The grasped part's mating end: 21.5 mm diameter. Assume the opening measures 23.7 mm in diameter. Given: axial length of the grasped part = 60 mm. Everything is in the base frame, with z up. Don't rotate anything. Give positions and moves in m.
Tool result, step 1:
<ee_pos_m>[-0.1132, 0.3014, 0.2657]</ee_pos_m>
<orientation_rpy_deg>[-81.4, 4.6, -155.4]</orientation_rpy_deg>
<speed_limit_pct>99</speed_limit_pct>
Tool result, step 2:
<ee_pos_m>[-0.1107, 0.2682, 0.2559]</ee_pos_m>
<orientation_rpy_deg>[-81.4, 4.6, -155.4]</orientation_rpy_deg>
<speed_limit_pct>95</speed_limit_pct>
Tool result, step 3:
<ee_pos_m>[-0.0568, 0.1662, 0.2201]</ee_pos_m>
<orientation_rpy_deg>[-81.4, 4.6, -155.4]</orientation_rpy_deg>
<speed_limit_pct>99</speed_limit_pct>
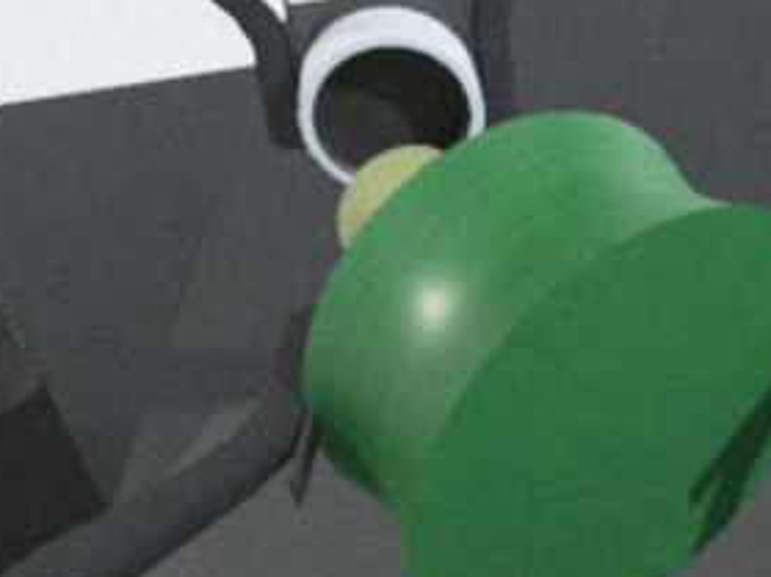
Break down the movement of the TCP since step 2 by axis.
[0.0539, -0.1020, -0.0358]
